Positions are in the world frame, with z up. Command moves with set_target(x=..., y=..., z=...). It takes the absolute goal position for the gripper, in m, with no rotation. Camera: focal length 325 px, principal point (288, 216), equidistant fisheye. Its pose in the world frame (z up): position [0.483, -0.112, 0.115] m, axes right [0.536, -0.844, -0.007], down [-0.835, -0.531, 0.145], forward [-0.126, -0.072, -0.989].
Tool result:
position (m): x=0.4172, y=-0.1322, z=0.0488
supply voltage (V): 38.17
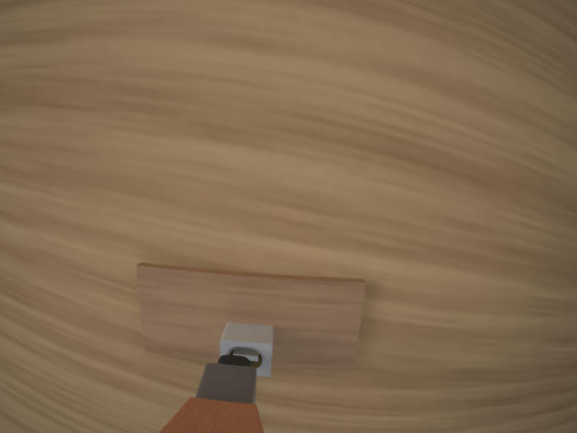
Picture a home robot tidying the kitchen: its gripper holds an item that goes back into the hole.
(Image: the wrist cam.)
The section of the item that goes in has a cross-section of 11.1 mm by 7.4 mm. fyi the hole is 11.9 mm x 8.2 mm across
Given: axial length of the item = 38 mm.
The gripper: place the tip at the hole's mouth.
set_target(x=0.4181, y=-0.1353, z=0.0447)
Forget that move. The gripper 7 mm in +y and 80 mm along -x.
set_target(x=0.3372, y=-0.1252, z=0.0488)
